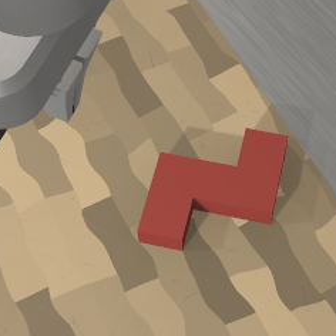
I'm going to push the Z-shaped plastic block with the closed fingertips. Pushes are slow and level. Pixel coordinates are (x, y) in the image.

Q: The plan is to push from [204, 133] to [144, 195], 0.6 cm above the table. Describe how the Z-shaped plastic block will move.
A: It slides, and turns counterclockwise by about 30° (seen from above).
